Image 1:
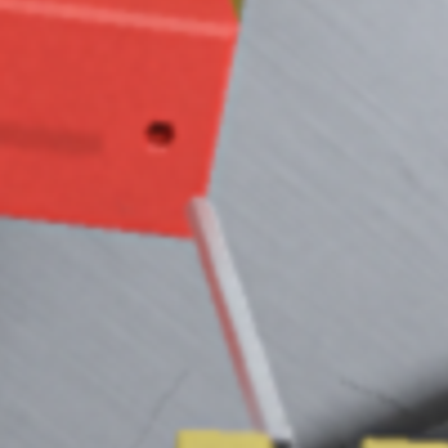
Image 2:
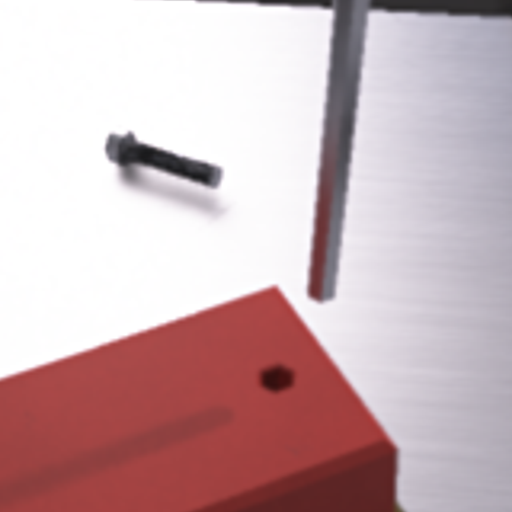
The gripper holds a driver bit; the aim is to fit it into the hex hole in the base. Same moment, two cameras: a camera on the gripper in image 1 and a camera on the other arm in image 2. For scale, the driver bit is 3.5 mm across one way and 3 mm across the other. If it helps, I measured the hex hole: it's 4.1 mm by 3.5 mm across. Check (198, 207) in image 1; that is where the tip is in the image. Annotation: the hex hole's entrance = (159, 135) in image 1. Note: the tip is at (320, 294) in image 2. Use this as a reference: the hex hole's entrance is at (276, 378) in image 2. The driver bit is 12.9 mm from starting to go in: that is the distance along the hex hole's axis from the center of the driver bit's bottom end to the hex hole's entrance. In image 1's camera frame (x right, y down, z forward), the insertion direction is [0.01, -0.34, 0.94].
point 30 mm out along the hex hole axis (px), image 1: (181, 256)
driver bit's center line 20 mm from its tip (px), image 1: (229, 302)
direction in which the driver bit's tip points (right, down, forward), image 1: [-0.06, -0.37, 0.93]
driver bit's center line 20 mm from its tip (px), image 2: (337, 134)
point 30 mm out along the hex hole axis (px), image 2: (271, 156)
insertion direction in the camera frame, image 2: [0.02, 0.65, 0.76]
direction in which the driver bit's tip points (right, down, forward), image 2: [-0.05, 0.65, 0.76]
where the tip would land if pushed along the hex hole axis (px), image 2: (320, 381)
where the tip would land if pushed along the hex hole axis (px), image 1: (187, 159)
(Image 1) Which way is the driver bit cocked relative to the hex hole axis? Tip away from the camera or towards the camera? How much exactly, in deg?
3° towards
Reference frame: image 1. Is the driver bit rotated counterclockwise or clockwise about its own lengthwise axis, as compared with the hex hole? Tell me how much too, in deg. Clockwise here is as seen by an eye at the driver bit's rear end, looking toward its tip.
Hard to tell from this view: somewhere between 7° clockwise and 21° counterclockwise. A closer look or another angle would help.
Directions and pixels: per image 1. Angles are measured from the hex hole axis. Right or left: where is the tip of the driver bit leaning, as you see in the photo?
left
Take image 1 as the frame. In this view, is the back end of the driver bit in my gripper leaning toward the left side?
No
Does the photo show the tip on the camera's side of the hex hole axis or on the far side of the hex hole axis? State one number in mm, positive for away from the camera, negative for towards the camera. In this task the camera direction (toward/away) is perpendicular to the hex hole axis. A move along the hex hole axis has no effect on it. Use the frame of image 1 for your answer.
4
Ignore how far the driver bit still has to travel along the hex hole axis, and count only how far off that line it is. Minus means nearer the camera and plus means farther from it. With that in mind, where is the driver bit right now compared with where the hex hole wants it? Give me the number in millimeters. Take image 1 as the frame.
+4 mm
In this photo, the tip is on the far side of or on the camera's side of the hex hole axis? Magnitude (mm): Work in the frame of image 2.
1 mm to the camera's side
